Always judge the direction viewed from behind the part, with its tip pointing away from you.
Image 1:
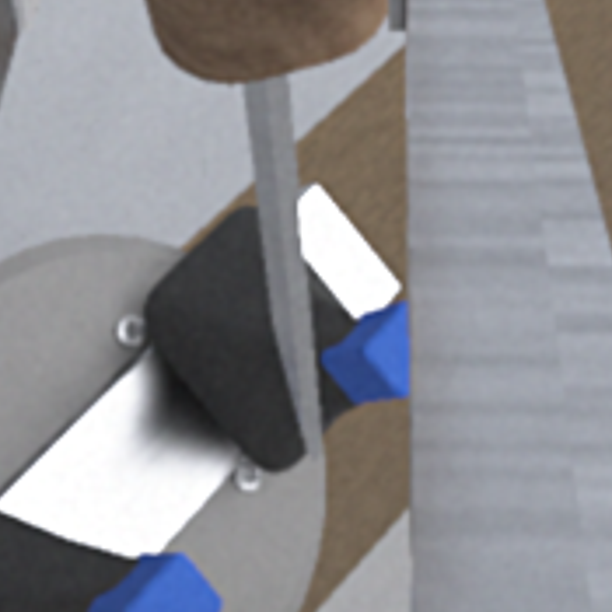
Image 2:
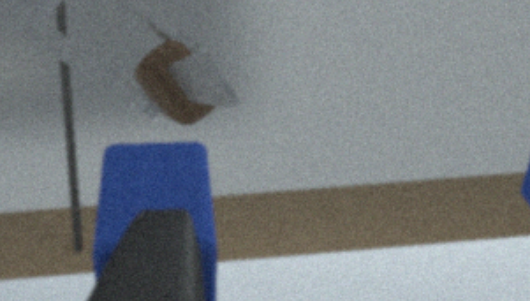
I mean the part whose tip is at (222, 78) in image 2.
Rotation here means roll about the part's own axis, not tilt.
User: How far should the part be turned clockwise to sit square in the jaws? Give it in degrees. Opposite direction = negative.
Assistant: 17
